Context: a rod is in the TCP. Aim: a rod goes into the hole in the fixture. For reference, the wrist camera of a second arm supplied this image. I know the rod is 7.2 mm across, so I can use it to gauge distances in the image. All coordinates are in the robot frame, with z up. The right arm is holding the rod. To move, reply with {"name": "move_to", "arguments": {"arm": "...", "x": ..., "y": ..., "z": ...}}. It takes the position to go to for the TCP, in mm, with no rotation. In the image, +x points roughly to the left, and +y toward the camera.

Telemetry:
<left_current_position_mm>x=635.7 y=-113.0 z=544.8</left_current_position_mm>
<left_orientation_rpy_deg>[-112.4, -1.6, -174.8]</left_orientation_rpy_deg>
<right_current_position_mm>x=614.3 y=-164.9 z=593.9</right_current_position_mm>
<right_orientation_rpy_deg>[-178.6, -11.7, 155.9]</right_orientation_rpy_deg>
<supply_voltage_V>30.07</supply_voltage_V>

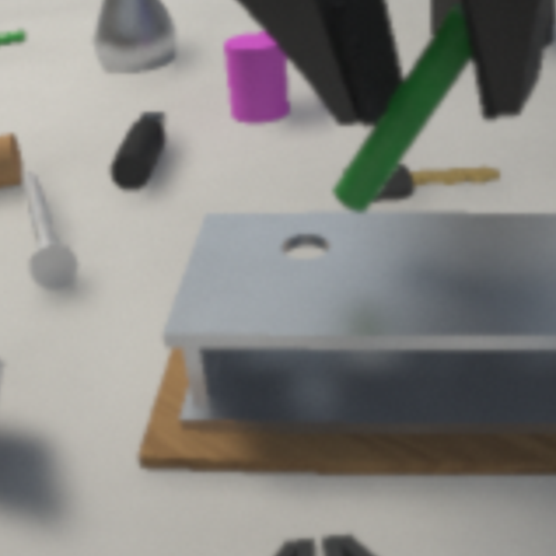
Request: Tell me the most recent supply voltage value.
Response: 30.07 V
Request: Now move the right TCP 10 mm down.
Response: {"name": "move_to", "arguments": {"arm": "right", "x": 614.3, "y": -164.9, "z": 583.9}}
